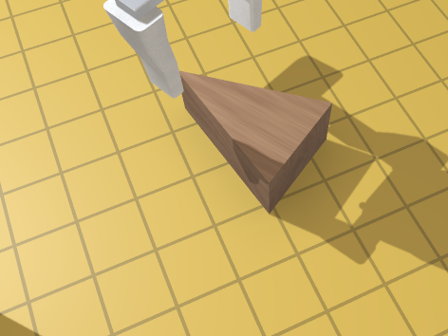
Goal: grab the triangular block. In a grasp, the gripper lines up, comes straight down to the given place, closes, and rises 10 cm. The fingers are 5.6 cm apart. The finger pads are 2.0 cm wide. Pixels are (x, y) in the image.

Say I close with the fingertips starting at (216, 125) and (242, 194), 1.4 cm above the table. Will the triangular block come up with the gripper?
No.
